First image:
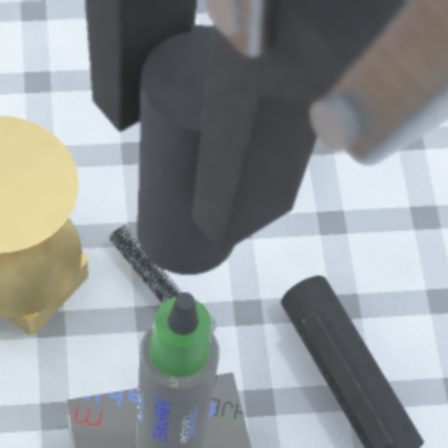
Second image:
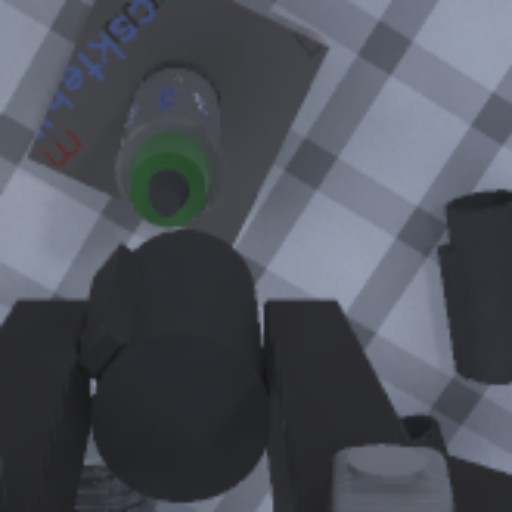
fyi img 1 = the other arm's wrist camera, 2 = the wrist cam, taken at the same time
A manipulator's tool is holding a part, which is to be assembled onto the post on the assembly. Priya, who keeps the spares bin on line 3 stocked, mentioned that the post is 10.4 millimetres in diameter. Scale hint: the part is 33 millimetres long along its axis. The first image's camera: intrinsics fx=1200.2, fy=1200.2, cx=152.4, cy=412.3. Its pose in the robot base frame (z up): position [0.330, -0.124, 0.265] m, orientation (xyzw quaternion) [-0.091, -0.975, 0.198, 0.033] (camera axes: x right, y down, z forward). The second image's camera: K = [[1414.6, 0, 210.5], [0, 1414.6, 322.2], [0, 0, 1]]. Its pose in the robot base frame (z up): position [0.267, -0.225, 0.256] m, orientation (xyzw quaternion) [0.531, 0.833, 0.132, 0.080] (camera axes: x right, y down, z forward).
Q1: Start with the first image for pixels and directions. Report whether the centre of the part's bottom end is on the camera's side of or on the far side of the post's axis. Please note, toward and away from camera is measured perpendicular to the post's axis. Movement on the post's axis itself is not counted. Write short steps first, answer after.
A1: The first image: leading end at (186, 232), post at (185, 300)
The second image: leading end at (185, 297), post at (166, 203)
Let g be the gap along the axis, d the offset away from the first image's camera, and s the offset to the right in the first image
s ≈ -0.9 mm
In the first image it looks 9.4 mm out along the axis: 0.48 g + 0.88 d = 9.4
In the second image it looks 9.1 mm out along the axis: 0.23 g - 0.57 d - 0.79 s = 9.1
Solving: g = 26.8 mm, d = -3.9 mm
=> camera's side
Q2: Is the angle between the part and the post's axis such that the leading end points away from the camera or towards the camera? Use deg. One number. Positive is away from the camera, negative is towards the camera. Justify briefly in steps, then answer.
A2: Leading end at (186, 232)
30 mm back along its center line: (200, 96)
If it were straight, that would be at (200, 96)
The difference has a component of 0.0 px towards the camera
At about 6.97 px/mm, that's 0.0 / 6.97 = 0.0 mm
Its rear end leans asin(0.0 / 30) = 0° that way
=> 0
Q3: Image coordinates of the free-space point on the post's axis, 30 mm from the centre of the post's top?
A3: (196, 197)
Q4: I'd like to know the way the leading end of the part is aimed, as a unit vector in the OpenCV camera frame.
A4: [-0.03, 0.39, 0.92]
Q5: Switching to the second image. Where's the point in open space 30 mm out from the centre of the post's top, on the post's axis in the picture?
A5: (160, 273)
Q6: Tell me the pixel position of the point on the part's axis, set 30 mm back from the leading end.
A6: (181, 406)
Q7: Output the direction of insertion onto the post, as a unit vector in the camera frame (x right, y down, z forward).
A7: [-0.01, -0.30, 0.95]
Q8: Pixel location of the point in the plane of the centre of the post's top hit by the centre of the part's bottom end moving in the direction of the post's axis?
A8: (187, 231)
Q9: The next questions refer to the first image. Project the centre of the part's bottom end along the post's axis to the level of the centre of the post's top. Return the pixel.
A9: (177, 321)
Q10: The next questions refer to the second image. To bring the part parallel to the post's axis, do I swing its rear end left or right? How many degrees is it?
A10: 0°
